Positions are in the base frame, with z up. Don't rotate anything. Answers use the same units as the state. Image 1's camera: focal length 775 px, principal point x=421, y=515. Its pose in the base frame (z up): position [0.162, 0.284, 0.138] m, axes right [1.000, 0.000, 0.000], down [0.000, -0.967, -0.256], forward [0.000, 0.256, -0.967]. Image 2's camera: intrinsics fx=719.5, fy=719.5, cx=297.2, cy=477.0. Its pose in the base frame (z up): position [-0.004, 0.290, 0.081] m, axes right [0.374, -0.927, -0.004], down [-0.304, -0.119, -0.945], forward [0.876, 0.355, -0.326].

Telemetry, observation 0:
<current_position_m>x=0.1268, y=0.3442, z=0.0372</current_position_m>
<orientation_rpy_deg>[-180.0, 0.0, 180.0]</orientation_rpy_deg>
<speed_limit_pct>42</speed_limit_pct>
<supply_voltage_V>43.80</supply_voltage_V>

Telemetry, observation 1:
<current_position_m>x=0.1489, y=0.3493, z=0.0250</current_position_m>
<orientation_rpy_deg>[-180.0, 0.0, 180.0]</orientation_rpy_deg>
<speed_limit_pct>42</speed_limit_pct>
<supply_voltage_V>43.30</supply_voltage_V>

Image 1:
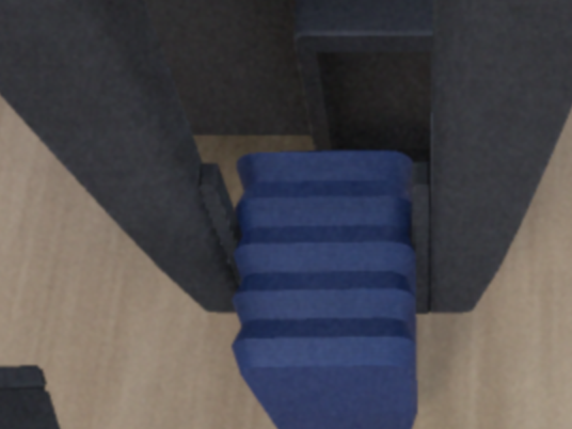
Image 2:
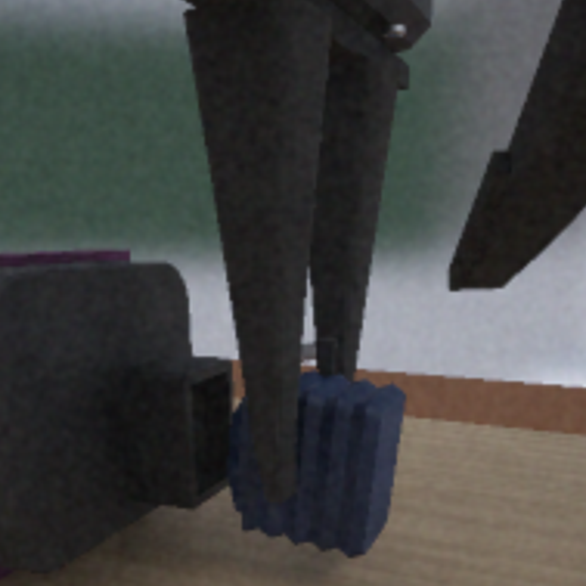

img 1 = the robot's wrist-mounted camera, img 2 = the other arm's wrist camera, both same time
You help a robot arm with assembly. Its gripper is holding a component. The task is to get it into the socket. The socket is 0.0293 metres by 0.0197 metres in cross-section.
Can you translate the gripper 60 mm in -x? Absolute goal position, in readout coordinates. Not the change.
x=0.0889, y=0.3493, z=0.0250
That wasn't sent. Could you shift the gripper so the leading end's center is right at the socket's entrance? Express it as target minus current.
x=0.0079, y=0.0113, z=-0.0008
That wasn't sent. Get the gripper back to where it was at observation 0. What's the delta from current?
x=-0.0221, y=-0.0051, z=0.0122
